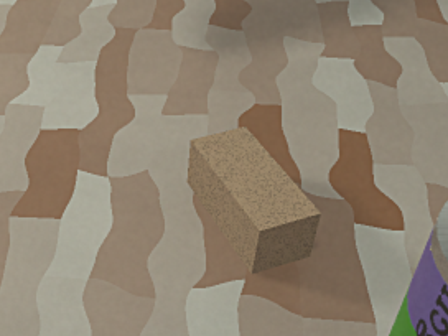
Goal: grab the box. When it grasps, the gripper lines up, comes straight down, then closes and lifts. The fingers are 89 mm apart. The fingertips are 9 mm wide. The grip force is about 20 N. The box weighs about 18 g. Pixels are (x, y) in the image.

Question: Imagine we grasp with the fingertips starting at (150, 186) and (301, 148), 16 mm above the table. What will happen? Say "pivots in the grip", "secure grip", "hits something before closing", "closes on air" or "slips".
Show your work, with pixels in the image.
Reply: Way in: clear.
The fingers overlap it by 13 mm from their tips.
Width at the pads: 31 mm
Once gripped, the pads press on it head-on.
Weight: about 18 g
Center of mass: (248, 196), 23 mm horizontally from the middle of where it's gripped
The pads can hold that.
Answer: secure grip
